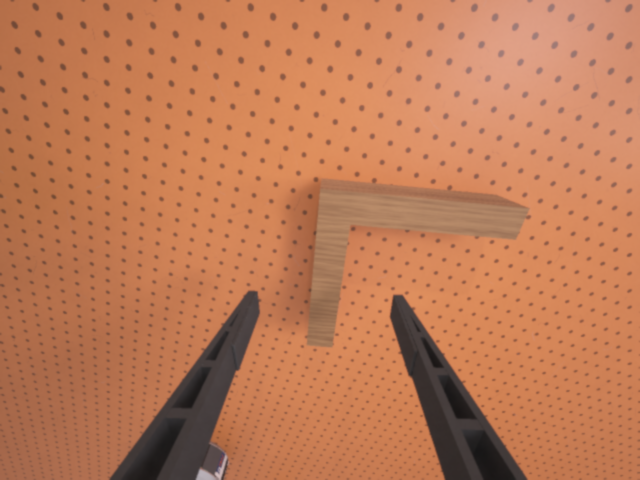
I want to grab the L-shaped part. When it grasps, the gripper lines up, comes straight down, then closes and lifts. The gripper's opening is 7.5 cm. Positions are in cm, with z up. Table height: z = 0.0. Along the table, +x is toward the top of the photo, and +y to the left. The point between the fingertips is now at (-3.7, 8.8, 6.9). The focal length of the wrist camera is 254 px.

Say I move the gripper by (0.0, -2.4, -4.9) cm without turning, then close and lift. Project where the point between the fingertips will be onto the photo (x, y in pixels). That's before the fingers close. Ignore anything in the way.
(357, 262)

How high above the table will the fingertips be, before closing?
2.0 cm

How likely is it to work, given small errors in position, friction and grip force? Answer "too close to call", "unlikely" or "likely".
likely

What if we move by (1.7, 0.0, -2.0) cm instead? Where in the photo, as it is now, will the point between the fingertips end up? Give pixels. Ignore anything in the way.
(325, 260)

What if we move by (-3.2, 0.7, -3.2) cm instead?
(315, 311)
